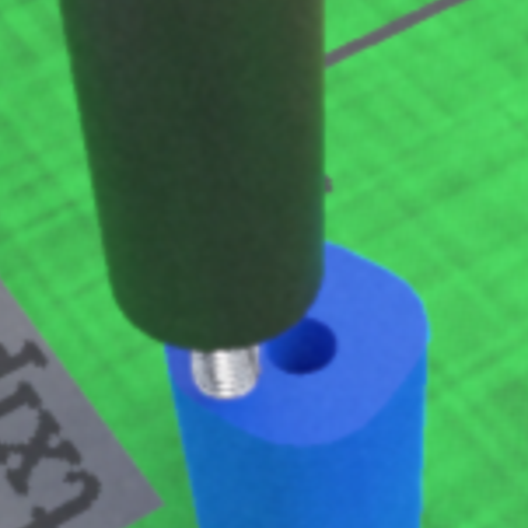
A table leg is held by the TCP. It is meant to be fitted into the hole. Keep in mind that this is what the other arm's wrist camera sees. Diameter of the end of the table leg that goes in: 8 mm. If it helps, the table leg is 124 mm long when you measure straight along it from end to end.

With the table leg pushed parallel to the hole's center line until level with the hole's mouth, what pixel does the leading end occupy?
(228, 381)

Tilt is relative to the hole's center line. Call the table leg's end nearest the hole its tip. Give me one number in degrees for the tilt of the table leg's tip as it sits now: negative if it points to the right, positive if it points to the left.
+2°

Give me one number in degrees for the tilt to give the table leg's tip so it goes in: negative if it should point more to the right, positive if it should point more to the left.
-2°

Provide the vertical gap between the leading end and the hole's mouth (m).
0.0018 m

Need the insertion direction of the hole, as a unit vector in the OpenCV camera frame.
[0.01, 0.59, 0.81]

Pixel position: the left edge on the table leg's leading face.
(194, 375)

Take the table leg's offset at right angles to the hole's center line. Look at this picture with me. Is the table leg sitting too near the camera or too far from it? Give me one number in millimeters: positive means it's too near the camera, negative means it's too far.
+4.2 mm

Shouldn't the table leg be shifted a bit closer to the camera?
No

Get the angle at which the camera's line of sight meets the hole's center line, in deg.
37°

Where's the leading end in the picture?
(226, 372)

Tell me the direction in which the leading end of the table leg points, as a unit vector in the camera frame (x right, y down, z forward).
[-0.02, 0.60, 0.80]

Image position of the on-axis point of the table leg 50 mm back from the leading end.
(197, 46)
